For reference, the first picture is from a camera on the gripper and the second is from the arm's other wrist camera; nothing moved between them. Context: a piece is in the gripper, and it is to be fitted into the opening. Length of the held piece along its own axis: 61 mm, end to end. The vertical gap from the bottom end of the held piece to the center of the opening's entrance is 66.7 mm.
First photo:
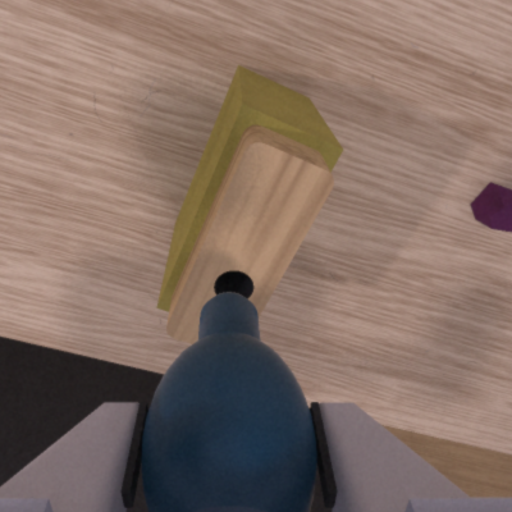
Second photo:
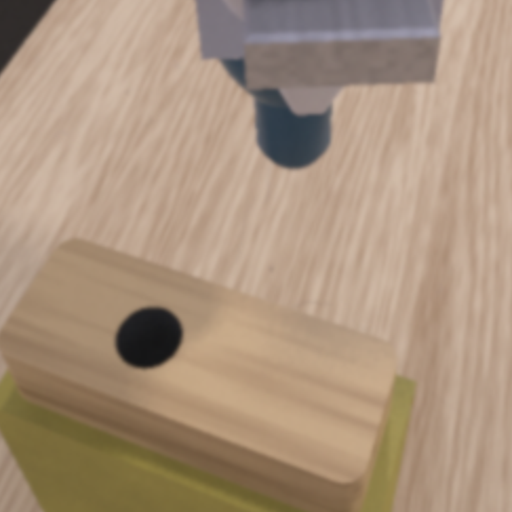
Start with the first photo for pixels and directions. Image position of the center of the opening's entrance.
(233, 287)
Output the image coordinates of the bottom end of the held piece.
(229, 310)
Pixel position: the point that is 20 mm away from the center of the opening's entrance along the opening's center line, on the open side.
(234, 316)
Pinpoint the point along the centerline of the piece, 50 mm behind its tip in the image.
(229, 480)
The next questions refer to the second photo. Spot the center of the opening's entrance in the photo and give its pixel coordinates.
(149, 336)
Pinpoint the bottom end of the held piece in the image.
(293, 146)
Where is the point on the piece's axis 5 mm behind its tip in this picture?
(293, 129)
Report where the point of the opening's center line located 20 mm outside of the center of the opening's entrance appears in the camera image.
(138, 292)
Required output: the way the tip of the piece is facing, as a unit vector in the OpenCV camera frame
[0.00, 0.75, 0.67]
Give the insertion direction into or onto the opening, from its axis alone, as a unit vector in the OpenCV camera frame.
[0.00, 0.75, 0.67]
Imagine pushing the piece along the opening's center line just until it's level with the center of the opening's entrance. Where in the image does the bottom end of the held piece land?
(295, 322)
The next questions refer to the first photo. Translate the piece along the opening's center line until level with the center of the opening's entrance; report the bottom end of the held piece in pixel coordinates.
(229, 207)
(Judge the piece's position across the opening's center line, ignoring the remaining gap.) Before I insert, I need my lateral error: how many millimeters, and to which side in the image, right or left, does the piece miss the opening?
1.6 mm, left
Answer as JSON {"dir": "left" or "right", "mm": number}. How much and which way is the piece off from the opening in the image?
{"dir": "left", "mm": 1.6}
